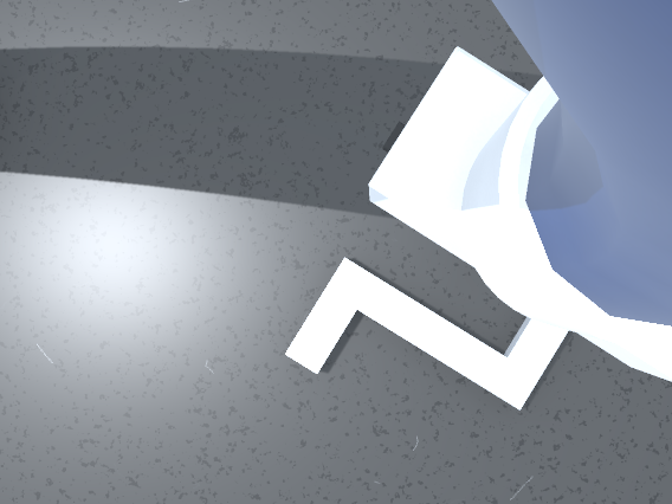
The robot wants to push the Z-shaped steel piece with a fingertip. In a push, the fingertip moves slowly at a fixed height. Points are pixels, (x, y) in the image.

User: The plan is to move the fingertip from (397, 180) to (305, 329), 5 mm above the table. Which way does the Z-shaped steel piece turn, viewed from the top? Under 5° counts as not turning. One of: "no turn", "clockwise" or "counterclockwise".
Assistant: counterclockwise
